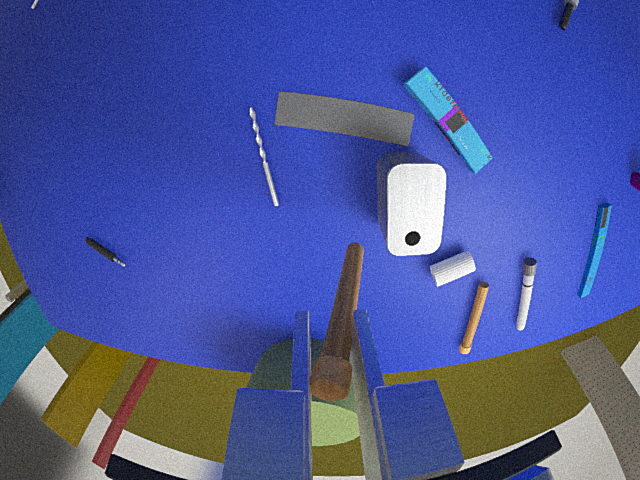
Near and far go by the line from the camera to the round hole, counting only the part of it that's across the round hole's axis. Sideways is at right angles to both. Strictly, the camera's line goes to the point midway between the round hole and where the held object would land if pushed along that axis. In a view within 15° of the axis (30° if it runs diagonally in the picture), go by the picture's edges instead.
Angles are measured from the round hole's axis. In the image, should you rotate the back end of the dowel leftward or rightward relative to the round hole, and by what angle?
Rightward, 8°

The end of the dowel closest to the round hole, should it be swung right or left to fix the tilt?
It should be swung left.

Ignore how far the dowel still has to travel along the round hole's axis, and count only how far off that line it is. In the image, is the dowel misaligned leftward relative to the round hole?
Yes

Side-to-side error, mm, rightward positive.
-29.2 mm

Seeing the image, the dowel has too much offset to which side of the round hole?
The left
